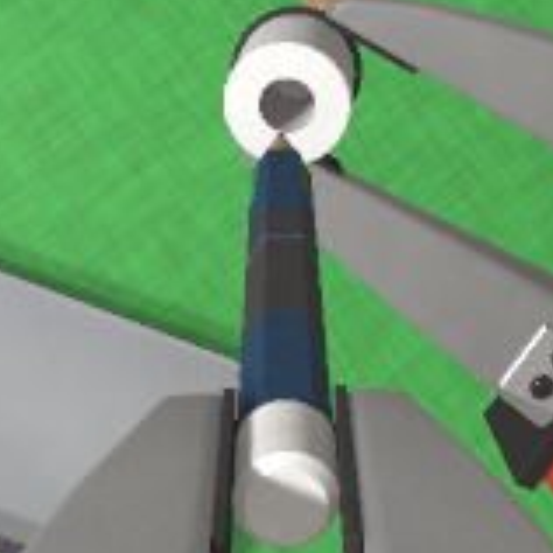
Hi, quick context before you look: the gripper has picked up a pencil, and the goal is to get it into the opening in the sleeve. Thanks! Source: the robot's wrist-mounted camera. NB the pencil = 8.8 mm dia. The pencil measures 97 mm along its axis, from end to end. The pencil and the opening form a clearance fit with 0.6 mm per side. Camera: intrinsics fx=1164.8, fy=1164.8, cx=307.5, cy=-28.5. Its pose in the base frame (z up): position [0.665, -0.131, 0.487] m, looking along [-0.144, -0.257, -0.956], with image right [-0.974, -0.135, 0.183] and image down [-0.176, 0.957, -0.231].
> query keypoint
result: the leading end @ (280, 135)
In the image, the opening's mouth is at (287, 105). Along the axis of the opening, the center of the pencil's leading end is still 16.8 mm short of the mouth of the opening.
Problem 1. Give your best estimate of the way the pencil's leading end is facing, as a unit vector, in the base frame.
[-0.08, -0.42, -0.91]
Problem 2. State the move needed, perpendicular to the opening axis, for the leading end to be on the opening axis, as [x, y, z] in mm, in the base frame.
[0.2, 0.1, -0.1]
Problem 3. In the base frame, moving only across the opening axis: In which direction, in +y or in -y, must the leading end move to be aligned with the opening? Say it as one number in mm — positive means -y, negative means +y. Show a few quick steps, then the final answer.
Move right ≈ -0.2 mm, along [-0.98, 0.12, 0.13]
Move away from the camera ≈ 0.2 mm, along [0.05, 0.89, -0.45]
y: -0.2 × 0.12 + 0.2 × 0.89 = 0.2 mm
Answer: -0.2
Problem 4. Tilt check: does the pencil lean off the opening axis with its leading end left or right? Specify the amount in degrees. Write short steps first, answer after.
Leading end at (280, 135)
50 mm back along its center line: (282, 263)
If it were straight, that would be at (245, 266)
The difference has a component of 35.2 px right
At about 8.27 px/mm, that's 35.2 / 8.27 = 4.3 mm
Its tail end leans asin(4.3 / 50) = 5° that way, so its leading end points left
Answer: left, 5°
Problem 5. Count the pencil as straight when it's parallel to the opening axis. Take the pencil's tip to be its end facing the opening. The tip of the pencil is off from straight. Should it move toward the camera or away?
toward
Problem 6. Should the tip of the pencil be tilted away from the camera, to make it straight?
No
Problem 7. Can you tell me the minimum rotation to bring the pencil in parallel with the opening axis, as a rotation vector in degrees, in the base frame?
[-1, 5, -2]
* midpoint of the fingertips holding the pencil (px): (285, 414)
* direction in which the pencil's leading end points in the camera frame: [-0.03, -0.17, 0.98]
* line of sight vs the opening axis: 18°
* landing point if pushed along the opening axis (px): (288, 104)
